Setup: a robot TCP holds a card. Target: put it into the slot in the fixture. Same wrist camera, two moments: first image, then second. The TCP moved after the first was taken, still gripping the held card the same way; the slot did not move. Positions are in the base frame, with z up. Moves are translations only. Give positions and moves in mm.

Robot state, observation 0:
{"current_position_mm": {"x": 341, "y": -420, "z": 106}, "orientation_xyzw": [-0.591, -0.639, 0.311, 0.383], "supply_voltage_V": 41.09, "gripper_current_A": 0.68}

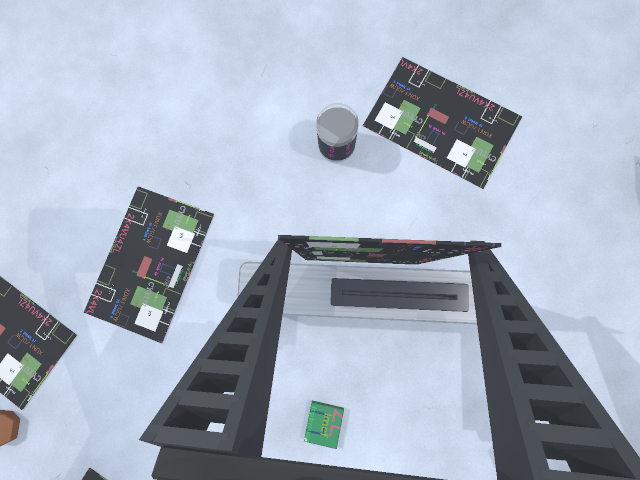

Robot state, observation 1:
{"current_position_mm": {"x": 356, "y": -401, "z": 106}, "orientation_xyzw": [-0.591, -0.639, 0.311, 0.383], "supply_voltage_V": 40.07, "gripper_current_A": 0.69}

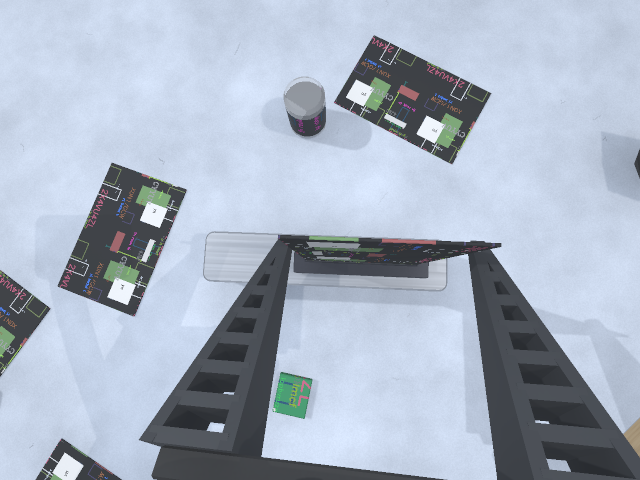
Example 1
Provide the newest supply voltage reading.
40.07 V
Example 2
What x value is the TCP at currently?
356 mm
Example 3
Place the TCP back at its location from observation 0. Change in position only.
{"x": -15, "y": -19, "z": 0}
